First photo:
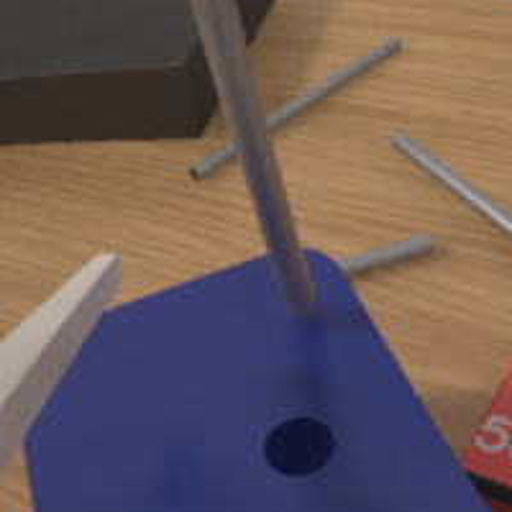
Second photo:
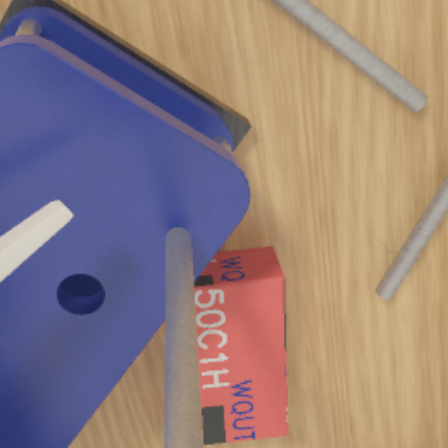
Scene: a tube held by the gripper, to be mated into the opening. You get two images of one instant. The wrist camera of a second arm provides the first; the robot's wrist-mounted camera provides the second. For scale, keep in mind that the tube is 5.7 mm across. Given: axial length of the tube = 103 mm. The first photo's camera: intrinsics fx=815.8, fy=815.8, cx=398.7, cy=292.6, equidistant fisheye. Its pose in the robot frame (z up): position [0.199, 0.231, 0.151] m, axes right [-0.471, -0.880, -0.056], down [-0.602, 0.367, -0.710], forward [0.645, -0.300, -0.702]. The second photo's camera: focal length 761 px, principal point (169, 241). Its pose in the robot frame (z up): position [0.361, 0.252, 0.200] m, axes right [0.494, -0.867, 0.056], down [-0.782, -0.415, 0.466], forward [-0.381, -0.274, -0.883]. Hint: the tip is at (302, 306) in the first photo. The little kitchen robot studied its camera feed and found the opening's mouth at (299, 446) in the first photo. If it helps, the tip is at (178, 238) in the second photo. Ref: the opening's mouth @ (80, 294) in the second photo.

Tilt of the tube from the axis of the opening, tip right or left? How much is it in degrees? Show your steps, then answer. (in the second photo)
Tip at (178, 238)
50 mm back along its center line: (181, 366)
If it were straight, that would be at (198, 377)
The difference has a component of 17.1 px left
At about 6.03 px/mm, that's 17.1 / 6.03 = 2.8 mm
Its tail end leans asin(2.8 / 50) = 3° that way, so its tip points right
Answer: Right, 3°
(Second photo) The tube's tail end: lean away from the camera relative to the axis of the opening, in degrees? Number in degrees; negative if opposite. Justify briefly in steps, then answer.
If it were straight, the tube would be seen about 28° from end-on
It's seen about 25° from end-on
Its tail end leans 28 - 25 = 3° toward the camera, so its tip points away from the camera
Answer: -3
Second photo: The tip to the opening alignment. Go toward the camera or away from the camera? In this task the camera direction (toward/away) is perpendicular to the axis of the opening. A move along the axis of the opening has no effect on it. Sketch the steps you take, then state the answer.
The second photo: tip at (178, 238), opening at (80, 294)
The first photo: tip at (302, 306), opening at (299, 446)
Let g be the gap along the axis, d the offset away from the second photo's camera, and s the offset to the right in the second photo
s ≈ 22.6 mm
In the second photo it looks -14.2 mm out along the axis: 0.53 g + 0.84 d - 0.1 s = -14.2
In the first photo it looks 23.6 mm out along the axis: 0.59 g - 0.61 d + 0.53 s = 23.6
Solving: g = 3.0 mm, d = -16.1 mm
Answer: Away
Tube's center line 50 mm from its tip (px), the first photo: (229, 60)
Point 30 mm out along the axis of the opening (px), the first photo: (265, 314)
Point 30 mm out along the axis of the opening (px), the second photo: (73, 373)
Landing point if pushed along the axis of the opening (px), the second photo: (177, 232)
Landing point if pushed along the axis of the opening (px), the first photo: (304, 318)
